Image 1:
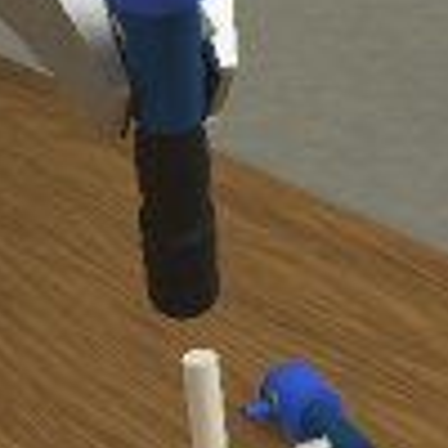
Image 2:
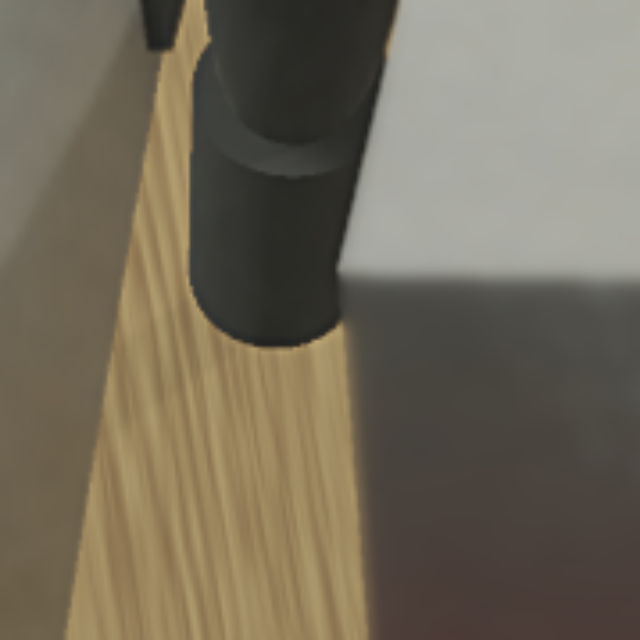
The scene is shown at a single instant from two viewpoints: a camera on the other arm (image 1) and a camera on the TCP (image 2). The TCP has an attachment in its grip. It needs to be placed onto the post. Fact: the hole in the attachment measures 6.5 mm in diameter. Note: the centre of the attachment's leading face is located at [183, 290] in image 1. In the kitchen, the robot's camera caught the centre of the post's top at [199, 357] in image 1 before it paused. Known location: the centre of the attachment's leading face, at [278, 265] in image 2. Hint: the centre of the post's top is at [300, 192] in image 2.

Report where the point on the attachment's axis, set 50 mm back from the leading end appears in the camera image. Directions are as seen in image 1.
[167, 103]
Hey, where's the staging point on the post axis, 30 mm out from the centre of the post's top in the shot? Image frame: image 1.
[182, 197]
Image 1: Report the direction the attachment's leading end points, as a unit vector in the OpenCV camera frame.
[-0.02, 0.59, 0.81]
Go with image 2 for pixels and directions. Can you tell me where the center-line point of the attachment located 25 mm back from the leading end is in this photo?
[296, 58]
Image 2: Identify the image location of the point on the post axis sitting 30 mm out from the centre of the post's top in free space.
[237, 188]
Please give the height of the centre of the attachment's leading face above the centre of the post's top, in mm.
11.0 mm
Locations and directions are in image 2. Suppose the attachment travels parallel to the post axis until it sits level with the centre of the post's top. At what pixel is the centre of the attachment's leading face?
[298, 261]
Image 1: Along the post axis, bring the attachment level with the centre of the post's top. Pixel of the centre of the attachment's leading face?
[189, 345]
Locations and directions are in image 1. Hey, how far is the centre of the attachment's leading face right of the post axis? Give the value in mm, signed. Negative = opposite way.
-1.5
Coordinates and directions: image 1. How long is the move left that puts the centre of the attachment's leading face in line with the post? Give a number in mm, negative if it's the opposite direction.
-1.5
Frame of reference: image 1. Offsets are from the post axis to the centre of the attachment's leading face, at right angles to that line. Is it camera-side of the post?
No.
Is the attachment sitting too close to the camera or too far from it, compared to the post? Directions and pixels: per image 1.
Too far
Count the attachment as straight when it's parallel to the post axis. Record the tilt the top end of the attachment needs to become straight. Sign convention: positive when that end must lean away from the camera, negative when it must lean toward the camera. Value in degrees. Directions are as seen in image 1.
31°
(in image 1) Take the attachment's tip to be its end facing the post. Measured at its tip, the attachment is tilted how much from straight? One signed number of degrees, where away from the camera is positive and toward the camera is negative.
+31°
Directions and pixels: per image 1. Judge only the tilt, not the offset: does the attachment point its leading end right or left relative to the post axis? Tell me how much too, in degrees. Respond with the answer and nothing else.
Left, 1°
